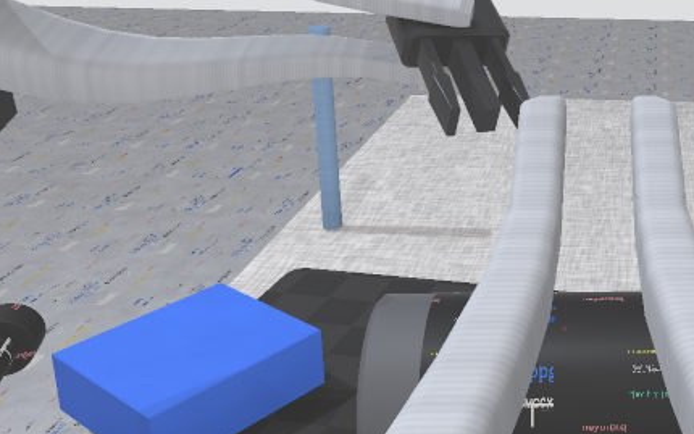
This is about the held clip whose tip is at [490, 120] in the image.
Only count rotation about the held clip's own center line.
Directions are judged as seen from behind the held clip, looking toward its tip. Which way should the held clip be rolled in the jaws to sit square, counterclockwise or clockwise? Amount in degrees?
Clockwise, 5°
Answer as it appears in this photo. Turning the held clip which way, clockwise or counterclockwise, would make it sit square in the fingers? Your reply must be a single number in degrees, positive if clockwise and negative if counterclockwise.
-5
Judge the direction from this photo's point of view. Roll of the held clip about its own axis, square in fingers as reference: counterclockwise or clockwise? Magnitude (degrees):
Clockwise, 5°
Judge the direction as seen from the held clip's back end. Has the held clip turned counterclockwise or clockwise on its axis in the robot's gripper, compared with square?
Counterclockwise
